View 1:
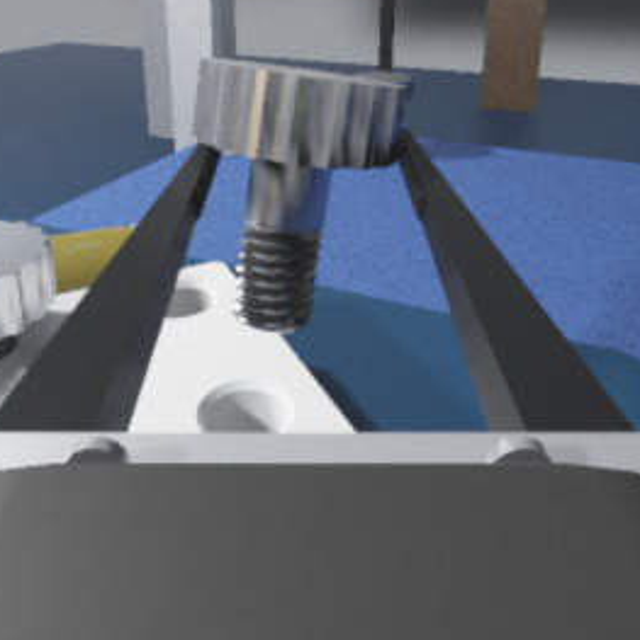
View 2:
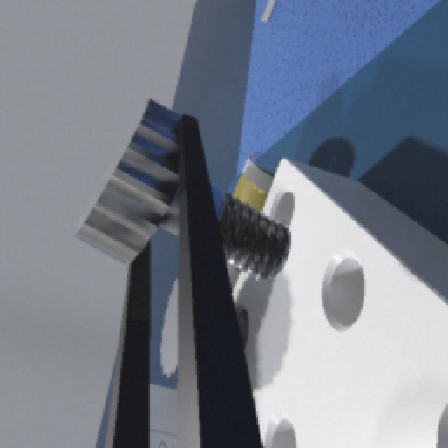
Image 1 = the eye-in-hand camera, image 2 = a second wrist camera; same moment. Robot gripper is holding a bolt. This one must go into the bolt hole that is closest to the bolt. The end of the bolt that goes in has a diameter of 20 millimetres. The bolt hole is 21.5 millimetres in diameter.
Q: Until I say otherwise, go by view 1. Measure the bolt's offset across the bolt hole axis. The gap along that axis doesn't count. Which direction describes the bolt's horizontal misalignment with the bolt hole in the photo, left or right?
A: Right
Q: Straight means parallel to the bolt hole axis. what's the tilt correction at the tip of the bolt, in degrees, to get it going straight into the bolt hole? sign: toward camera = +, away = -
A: -8°
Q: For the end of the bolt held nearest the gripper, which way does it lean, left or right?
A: right
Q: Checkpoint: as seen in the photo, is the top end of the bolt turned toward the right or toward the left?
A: right
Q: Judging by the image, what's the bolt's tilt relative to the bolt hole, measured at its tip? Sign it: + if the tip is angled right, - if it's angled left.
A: -9°
